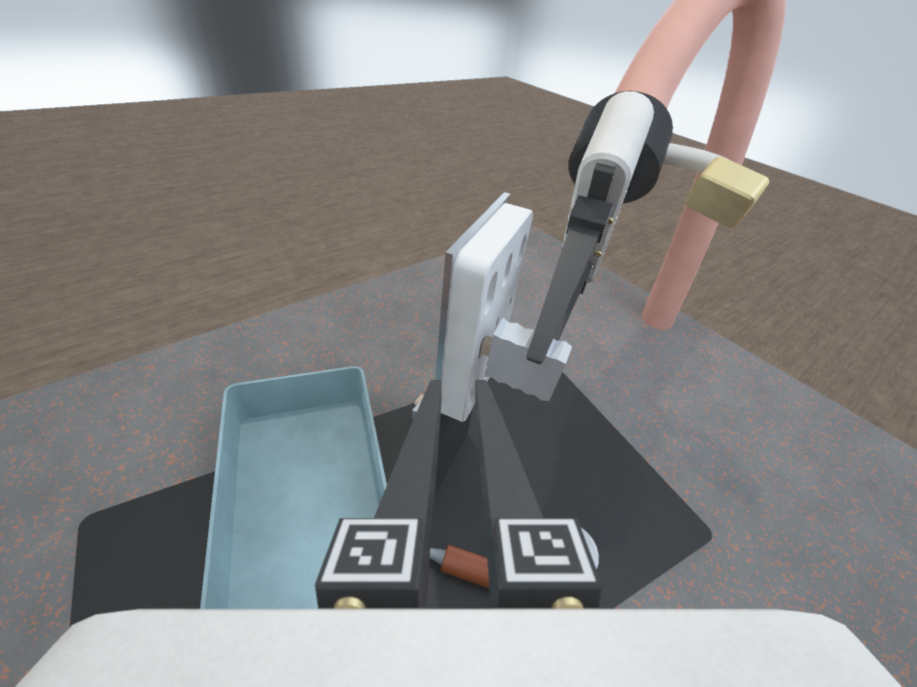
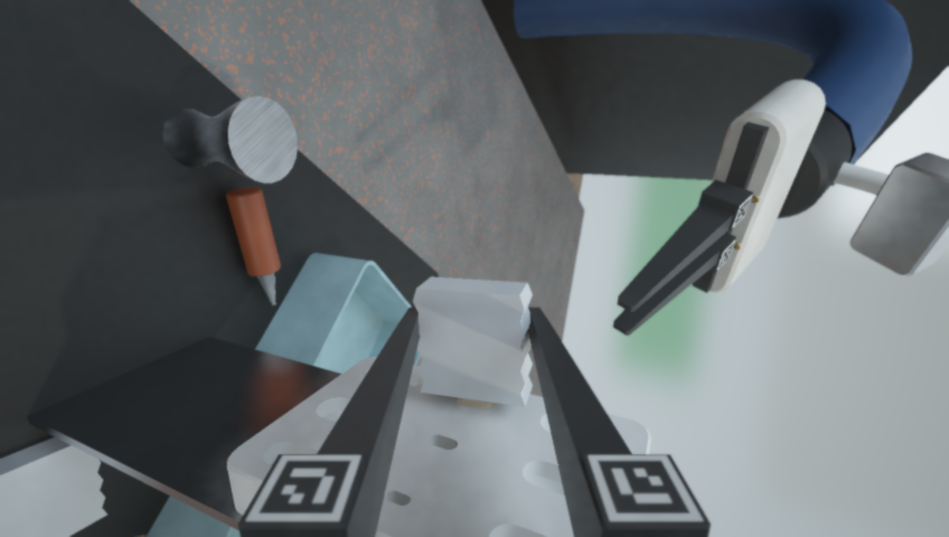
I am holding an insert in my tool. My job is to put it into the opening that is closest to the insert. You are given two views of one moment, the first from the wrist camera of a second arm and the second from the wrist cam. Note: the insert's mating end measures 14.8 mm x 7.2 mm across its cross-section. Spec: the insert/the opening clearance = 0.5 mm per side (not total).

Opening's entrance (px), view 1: (481, 348)
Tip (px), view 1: (483, 344)
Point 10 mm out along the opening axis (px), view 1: (497, 353)
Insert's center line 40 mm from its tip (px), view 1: (546, 369)
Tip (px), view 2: (477, 403)
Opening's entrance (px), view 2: (475, 400)
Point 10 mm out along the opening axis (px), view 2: (475, 378)
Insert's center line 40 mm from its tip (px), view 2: (473, 306)
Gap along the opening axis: 0.5 mm
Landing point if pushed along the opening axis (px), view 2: (477, 404)
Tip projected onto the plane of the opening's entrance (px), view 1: (483, 344)
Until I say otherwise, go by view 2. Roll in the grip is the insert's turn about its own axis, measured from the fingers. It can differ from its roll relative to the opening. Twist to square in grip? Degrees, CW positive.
-17.1°
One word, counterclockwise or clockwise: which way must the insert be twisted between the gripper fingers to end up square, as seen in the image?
counterclockwise
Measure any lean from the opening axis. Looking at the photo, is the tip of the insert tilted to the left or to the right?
To the right.
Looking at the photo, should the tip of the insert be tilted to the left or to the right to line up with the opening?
To the left.
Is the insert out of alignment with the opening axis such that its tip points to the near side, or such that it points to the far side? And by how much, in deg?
Near side, 0.8°
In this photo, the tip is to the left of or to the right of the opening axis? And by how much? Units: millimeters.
Right, 0.7 mm
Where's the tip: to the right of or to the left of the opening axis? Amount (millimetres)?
Right, 0.7 mm
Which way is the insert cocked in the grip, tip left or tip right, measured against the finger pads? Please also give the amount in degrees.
Right, 2.2°
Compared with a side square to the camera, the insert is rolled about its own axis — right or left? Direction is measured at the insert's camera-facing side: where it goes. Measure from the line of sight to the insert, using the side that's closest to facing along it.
Left
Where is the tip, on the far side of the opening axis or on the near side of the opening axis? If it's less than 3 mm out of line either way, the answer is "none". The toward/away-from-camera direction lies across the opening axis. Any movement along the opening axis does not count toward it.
none
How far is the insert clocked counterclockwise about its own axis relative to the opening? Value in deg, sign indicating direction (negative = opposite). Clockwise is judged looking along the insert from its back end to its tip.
7.7
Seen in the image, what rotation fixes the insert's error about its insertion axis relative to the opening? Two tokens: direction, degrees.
clockwise 7.7
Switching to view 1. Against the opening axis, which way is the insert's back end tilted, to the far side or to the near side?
Far side
